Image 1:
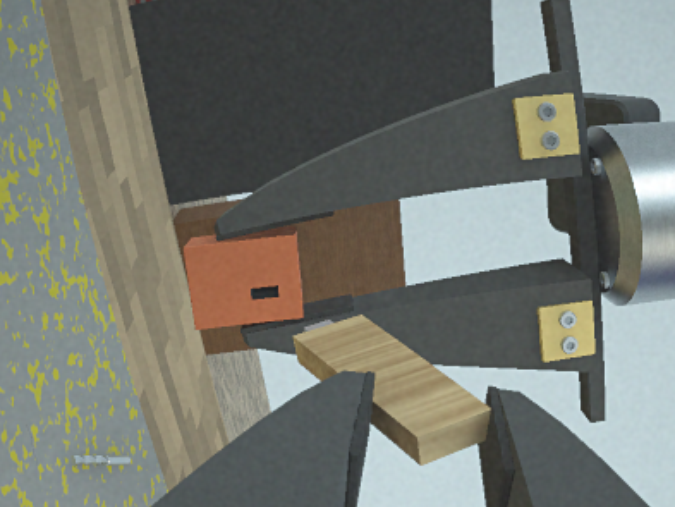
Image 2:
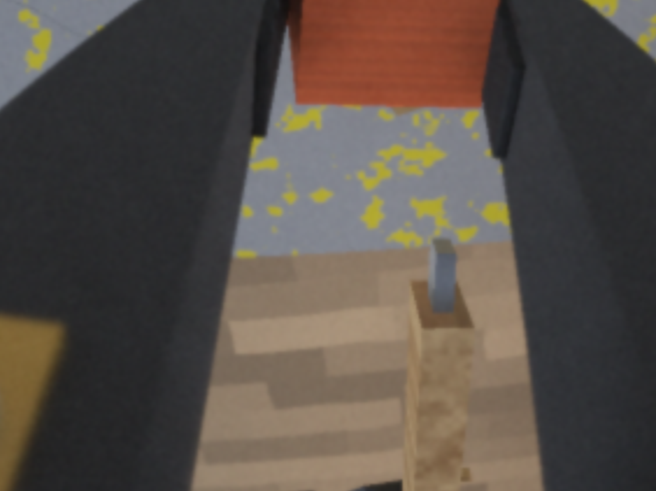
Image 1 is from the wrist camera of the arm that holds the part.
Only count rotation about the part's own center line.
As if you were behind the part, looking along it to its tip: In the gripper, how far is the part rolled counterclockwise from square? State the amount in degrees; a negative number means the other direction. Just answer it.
14.6
